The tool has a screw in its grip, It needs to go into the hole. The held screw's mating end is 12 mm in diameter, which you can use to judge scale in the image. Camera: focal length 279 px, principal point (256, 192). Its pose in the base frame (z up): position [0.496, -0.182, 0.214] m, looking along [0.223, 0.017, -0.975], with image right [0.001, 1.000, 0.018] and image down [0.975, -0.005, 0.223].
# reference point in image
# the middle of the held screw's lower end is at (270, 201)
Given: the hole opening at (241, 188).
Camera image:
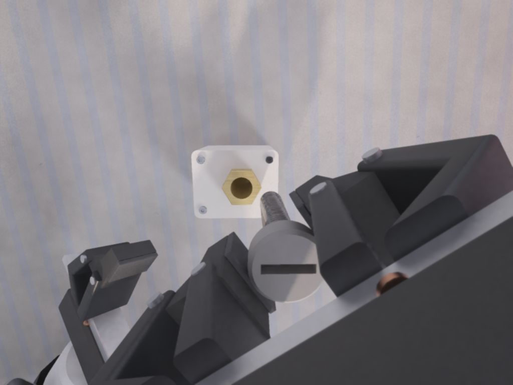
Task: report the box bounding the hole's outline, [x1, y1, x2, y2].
[230, 177, 252, 198]

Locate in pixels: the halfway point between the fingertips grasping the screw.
(280, 239)

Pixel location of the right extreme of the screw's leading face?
(281, 201)

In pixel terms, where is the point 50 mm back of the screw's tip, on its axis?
(279, 236)

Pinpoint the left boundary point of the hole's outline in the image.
(230, 188)

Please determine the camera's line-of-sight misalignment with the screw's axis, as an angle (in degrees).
15 degrees

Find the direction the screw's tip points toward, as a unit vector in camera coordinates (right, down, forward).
[-0.02, -0.22, 0.97]

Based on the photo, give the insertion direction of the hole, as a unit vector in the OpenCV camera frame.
[-0.02, -0.22, 0.97]

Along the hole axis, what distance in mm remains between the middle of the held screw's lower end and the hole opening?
Unclear from nearly end-on: probably 0 to 15 mm. A look from the side would help.

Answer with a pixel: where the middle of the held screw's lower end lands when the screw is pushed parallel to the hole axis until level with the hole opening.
(269, 196)

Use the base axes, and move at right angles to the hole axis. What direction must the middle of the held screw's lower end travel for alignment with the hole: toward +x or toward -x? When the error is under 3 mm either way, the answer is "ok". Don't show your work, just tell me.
-x

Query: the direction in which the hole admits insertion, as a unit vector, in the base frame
[0.00, 0.00, -1.00]

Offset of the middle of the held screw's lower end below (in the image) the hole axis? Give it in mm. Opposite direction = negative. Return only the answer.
4.7

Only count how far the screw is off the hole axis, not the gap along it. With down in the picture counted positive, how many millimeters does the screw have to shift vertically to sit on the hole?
-4.7 mm

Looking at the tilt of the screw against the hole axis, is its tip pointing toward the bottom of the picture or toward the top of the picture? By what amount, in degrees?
0 degrees

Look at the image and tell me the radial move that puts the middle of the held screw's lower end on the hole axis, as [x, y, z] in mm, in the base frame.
[-4.7, -16.0, 0.0]
